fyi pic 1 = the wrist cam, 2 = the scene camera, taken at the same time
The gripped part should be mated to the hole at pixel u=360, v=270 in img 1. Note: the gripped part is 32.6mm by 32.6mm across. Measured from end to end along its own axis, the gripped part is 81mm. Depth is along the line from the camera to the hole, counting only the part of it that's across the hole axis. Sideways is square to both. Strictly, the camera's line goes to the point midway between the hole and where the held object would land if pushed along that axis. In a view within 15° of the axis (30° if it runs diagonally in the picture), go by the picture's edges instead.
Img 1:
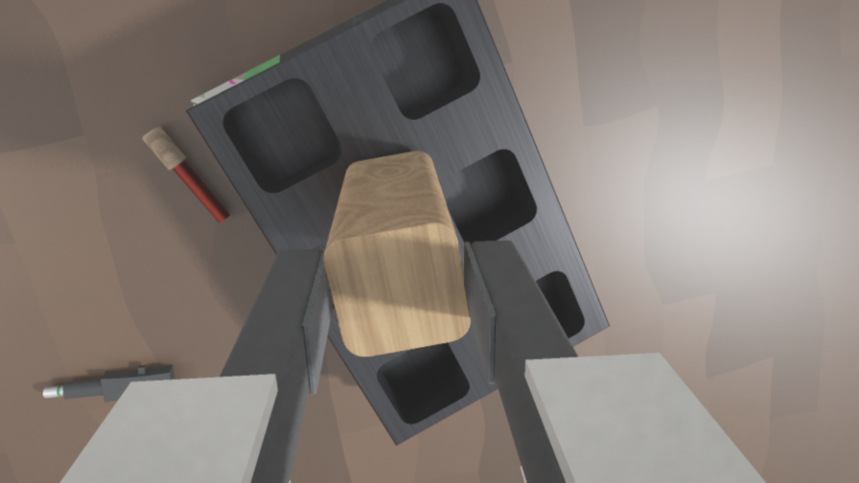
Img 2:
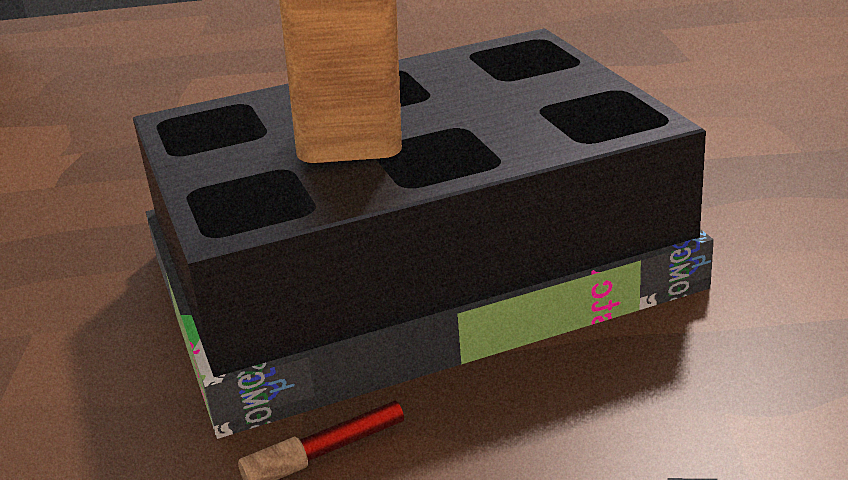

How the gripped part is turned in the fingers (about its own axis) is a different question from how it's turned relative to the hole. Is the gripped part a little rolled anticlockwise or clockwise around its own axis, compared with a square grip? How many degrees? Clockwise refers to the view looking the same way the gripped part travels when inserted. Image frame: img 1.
8 degrees anticlockwise

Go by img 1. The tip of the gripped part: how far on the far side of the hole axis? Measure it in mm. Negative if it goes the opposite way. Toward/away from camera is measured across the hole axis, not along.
-21.1

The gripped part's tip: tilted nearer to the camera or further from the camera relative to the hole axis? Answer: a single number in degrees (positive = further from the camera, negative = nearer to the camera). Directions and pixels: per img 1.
-1

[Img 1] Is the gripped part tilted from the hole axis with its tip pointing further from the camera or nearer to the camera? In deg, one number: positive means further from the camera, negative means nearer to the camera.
-1

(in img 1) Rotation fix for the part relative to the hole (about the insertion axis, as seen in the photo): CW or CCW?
CCW

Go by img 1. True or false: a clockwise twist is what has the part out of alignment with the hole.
True
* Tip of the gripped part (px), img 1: [394, 198]
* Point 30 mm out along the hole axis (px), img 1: [369, 298]
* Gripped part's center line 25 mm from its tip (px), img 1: [395, 219]
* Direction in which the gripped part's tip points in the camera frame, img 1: [-0.07, -0.36, 0.93]
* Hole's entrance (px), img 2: [435, 156]
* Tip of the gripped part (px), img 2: [347, 131]
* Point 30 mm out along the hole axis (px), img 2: [427, 64]
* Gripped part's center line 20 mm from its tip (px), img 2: [343, 76]
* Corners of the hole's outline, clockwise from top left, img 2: [366, 148], [464, 125], [507, 165], [402, 192]
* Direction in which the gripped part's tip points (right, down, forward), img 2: [0.02, 0.78, 0.63]
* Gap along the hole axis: 3.2 mm
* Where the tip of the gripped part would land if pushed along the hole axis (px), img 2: [348, 140]
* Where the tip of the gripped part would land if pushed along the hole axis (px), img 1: [393, 196]
